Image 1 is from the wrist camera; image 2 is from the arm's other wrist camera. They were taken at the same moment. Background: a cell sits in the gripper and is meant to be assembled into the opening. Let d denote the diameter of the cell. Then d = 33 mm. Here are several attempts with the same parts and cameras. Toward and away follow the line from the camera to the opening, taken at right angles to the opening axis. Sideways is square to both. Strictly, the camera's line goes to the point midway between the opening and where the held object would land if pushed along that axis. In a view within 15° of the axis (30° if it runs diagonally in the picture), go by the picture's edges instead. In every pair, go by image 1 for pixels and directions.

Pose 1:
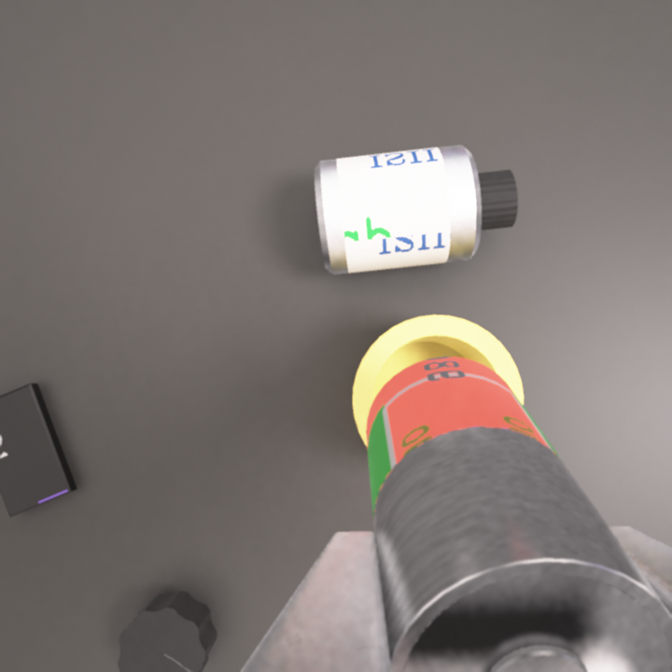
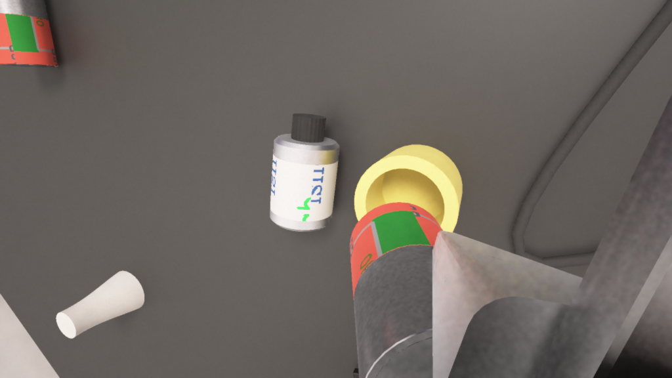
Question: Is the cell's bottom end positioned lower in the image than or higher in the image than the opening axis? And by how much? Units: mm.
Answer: 4.7 mm lower
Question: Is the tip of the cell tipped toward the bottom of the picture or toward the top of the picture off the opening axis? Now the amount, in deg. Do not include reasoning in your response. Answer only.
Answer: 21.9° up
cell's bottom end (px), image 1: (443, 428)
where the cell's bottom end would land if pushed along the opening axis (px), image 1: (427, 417)

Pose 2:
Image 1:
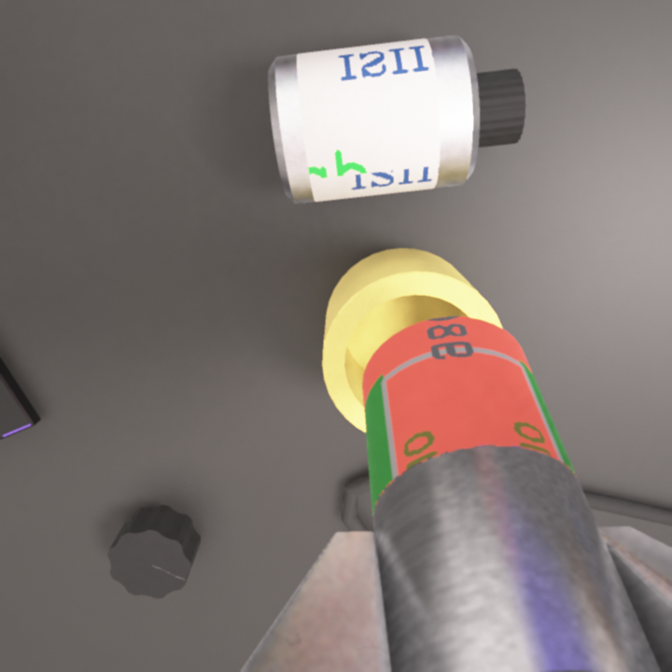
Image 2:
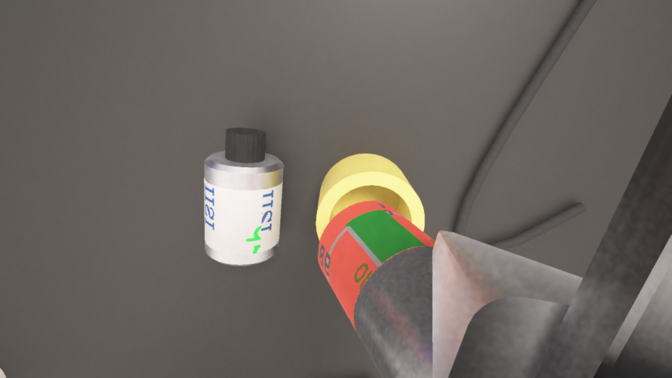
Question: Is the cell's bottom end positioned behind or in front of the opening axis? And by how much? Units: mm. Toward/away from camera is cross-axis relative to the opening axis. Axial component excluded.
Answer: 4.4 mm in front
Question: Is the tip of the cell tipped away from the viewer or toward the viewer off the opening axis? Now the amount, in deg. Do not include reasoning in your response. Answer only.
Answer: 19.6° toward
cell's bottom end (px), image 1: (443, 380)
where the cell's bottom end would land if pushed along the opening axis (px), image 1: (425, 340)
